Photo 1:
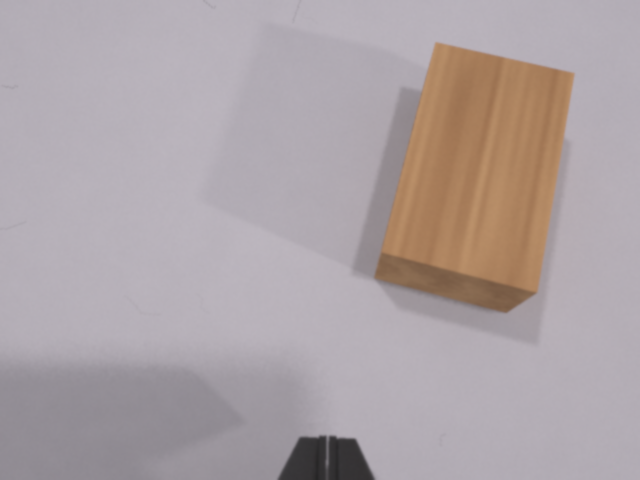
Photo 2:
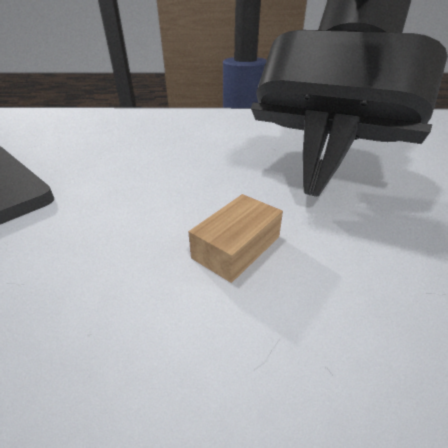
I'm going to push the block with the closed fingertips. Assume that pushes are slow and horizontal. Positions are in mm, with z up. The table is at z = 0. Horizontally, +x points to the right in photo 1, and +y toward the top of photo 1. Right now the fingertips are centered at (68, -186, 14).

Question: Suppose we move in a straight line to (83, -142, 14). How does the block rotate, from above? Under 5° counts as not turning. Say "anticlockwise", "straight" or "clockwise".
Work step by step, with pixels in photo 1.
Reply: The push goes from (327, 451) to (397, 224).
In photo 1, it goes mostly up.
The center of mass is at (471, 178). Projected to the push's height, it's at (475, 171).
The push's line passes left of the center of mass.
Pushing up, left of the center of mass, turns it clockwise.
Answer: clockwise
